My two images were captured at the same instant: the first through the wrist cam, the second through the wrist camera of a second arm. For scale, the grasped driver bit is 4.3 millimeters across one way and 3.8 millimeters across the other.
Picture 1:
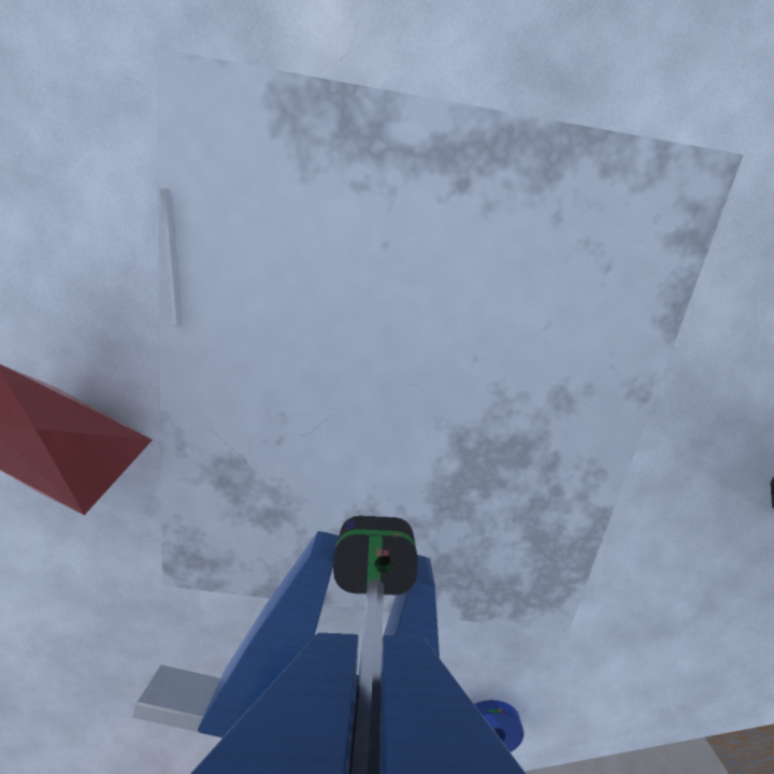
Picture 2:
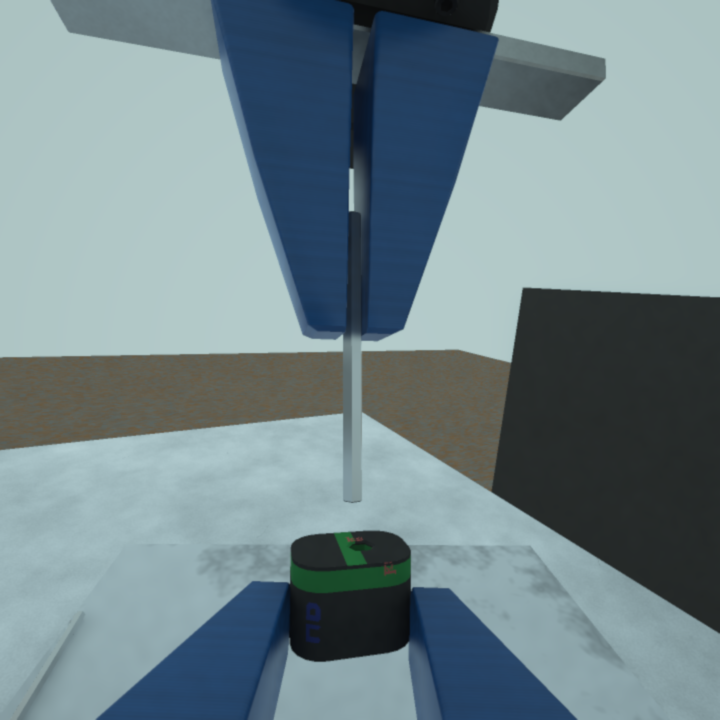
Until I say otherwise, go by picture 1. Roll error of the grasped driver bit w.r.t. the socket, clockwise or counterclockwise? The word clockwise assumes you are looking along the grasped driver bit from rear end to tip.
counterclockwise
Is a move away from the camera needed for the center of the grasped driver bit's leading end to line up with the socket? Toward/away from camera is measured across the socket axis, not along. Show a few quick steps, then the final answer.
Picture 1: tip at (375, 585), socket at (383, 564)
Picture 2: tip at (352, 500), socket at (360, 545)
Let g be the gap along the axis, d the offset away from picture 1's camera, and s the offset to the right in picture 1
s ≈ -2.1 mm
In picture 1 it looks 5.0 mm out along the axis: 0.42 g + 0.91 d + 0.02 s = 5.0
In picture 2 it looks 8.2 mm out along the axis: 0.93 g - 0.35 d + 0.09 s = 8.2
Solving: g = 9.5 mm, d = 1.2 mm
Answer: no
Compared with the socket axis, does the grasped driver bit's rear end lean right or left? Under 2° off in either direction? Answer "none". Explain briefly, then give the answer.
Tip at (375, 585)
30 mm back along its center line: (370, 667)
If it were straight, that would be at (372, 667)
The difference has a component of 2.4 px left
At about 5.33 px/mm, that's 2.4 / 5.33 = 0.5 mm
Its rear end leans asin(0.5 / 30) = 1° that way, so its tip points right
Answer: none
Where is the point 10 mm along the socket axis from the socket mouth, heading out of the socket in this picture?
(383, 582)
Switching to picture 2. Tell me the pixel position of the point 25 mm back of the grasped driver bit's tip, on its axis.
(352, 376)
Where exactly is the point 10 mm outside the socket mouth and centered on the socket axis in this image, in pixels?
(361, 495)
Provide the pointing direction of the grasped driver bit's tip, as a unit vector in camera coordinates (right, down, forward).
[0.00, 1.00, -0.07]
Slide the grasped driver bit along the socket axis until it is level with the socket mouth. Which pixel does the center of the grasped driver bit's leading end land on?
(352, 548)
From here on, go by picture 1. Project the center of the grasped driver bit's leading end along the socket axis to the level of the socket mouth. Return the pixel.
(376, 568)
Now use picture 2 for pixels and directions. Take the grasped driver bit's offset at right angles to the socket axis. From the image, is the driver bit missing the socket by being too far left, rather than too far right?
Yes
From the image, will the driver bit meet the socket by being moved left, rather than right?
No
